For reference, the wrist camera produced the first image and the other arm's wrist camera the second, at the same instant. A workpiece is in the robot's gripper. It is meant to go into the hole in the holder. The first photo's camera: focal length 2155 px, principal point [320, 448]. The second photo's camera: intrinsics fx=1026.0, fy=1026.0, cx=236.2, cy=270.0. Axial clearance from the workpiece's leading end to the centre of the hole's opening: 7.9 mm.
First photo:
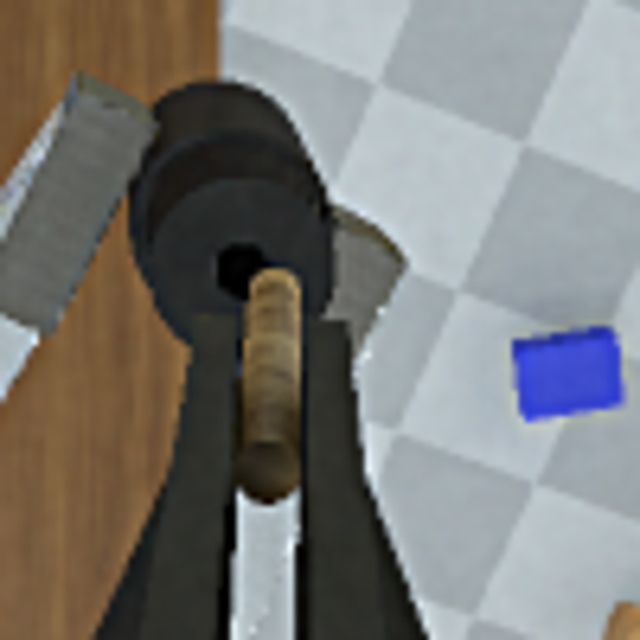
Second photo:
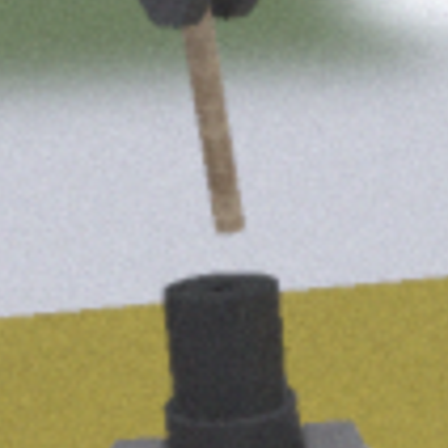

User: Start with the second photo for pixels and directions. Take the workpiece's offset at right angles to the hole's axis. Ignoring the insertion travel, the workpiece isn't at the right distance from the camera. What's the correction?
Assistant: Bring it closer to the camera.

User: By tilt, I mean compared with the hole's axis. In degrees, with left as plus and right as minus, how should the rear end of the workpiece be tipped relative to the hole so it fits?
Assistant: -4°

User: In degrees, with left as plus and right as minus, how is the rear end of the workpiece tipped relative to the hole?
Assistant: +4°

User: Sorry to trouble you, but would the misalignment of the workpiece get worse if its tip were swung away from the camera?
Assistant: Yes

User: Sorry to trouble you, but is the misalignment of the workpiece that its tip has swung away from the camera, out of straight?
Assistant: Yes
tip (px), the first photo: [274, 293]
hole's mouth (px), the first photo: [242, 271]
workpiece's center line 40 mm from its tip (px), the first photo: [269, 429]
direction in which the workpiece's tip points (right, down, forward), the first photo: [-0.01, -0.31, 0.95]
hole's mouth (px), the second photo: [220, 286]
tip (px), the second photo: [230, 230]
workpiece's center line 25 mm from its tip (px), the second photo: [202, 57]
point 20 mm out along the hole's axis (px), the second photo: [208, 149]
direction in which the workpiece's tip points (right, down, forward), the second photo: [0.16, 0.95, 0.26]
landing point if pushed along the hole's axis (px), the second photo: [235, 283]
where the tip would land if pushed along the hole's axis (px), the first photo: [268, 272]

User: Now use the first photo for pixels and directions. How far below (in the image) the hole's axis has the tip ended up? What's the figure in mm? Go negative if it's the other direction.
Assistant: 0.2
